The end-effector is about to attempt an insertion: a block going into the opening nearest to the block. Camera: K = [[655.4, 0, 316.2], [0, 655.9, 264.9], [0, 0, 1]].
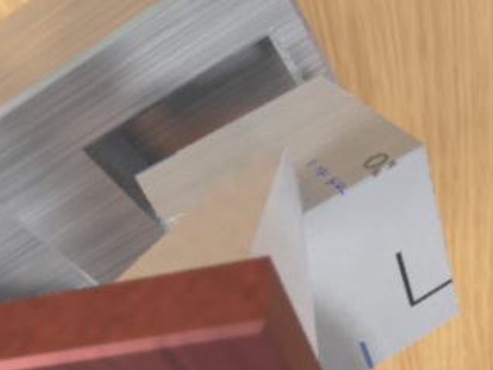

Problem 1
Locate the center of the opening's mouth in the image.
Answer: (234, 165)

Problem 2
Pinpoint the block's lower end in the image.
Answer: (264, 203)

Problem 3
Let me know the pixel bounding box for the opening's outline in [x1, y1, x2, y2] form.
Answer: [94, 38, 352, 265]

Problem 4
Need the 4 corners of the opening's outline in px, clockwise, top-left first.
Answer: (94, 150), (270, 38), (352, 178), (206, 265)

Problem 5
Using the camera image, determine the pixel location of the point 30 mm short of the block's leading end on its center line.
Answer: (331, 279)

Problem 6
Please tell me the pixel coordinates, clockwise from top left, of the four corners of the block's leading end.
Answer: (136, 174), (318, 76), (365, 225), (218, 312)

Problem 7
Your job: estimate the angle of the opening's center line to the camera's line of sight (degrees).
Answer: 36°

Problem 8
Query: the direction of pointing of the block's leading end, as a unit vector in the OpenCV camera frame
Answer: [-0.45, -0.52, 0.73]

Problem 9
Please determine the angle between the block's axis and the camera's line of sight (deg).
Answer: 36°

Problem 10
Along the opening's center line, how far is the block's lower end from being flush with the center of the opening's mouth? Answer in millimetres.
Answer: 12.2 mm

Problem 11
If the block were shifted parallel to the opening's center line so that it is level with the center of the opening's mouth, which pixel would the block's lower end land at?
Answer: (251, 170)

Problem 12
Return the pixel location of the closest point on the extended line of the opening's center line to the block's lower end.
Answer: (246, 198)

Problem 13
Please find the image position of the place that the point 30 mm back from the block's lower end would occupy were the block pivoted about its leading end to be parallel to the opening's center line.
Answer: (304, 303)

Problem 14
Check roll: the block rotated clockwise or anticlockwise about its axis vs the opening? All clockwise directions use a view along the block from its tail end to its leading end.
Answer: clockwise

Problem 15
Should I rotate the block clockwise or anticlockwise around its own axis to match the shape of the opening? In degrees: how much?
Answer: anticlockwise, 11°

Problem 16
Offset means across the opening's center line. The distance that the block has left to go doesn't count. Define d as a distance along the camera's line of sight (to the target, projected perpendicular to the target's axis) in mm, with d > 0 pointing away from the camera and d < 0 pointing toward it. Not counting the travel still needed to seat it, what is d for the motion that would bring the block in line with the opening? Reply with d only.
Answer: -2.9

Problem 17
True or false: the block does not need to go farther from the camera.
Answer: True

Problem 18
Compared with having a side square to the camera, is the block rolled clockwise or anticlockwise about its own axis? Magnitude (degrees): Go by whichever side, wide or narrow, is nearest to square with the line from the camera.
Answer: clockwise, 14°

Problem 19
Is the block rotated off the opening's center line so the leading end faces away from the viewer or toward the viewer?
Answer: away

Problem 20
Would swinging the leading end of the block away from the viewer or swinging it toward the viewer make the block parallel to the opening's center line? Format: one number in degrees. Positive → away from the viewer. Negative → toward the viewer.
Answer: -5

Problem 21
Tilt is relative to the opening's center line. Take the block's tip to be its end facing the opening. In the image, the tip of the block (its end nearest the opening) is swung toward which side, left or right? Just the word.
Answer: left

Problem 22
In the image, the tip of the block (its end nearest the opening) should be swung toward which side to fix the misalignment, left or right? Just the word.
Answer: right
